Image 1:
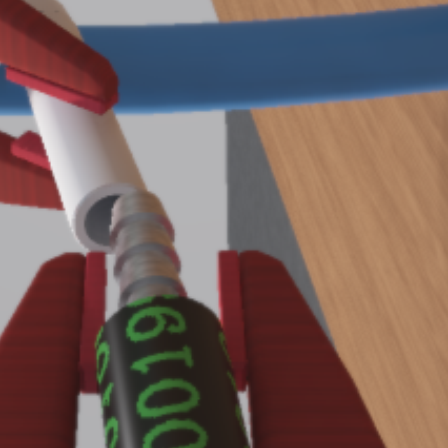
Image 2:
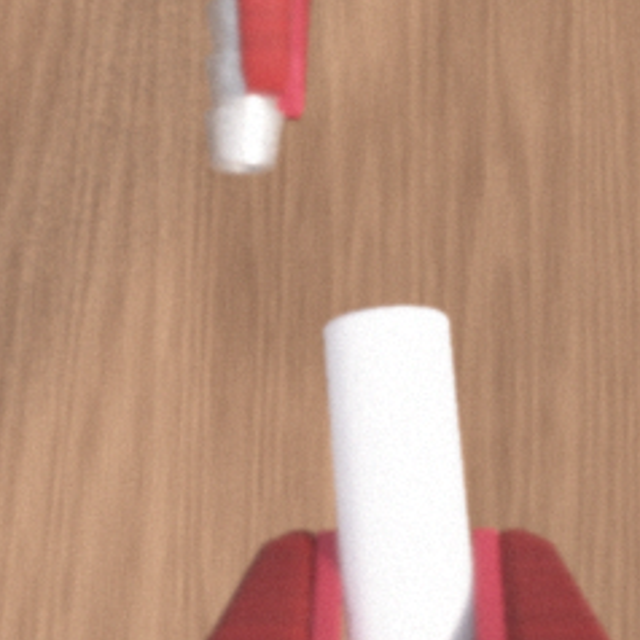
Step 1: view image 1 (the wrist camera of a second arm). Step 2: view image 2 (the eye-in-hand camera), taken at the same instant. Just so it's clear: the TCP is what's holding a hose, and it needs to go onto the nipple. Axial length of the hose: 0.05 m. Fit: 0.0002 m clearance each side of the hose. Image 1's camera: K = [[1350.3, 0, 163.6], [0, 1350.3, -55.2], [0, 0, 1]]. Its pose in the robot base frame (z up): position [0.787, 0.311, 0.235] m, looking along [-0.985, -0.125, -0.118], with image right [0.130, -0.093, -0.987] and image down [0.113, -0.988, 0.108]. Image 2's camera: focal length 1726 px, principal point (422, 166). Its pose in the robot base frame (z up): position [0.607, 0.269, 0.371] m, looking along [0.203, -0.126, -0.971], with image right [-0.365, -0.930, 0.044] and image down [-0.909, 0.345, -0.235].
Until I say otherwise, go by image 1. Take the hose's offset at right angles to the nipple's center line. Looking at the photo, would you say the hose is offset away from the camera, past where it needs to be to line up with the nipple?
Yes
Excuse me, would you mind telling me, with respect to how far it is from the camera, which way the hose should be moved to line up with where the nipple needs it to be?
Nearer the camera
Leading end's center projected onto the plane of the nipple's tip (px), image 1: (125, 298)
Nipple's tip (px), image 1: (137, 210)
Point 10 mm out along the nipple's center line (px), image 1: (128, 155)
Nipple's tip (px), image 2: (242, 167)
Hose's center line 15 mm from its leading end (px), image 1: (90, 157)
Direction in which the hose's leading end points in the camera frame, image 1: [0.24, 0.38, -0.89]
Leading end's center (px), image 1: (114, 220)
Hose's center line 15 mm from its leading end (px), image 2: (400, 499)
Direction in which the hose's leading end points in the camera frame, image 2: [-0.09, -0.94, 0.32]
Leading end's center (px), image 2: (385, 322)
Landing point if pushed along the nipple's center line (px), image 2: (385, 163)
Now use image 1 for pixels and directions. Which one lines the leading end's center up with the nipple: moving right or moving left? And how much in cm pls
0.29 cm right
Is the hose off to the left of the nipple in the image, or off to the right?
It's off to the left.
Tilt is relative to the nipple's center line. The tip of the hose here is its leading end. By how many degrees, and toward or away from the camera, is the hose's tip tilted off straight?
4 degrees, toward the camera.
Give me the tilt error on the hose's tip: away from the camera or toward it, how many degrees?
Toward the camera, 4°
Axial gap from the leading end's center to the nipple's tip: 1.38 cm
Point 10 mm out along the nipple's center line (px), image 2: (241, 280)
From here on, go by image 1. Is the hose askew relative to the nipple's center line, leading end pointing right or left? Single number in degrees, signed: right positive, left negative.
7
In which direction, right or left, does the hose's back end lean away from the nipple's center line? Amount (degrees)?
7° left
